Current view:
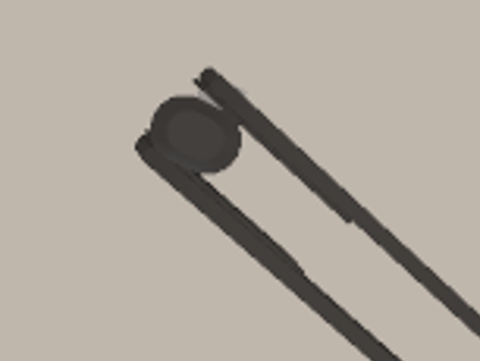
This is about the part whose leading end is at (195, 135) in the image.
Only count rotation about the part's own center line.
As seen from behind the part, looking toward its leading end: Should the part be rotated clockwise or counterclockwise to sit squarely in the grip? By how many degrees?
Counterclockwise, 16 degrees
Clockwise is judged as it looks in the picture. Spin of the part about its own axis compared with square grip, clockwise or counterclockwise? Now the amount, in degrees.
Counterclockwise, 16 degrees
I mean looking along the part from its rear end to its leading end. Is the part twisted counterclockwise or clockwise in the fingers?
Clockwise
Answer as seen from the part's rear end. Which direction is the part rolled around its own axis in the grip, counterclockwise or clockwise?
Clockwise
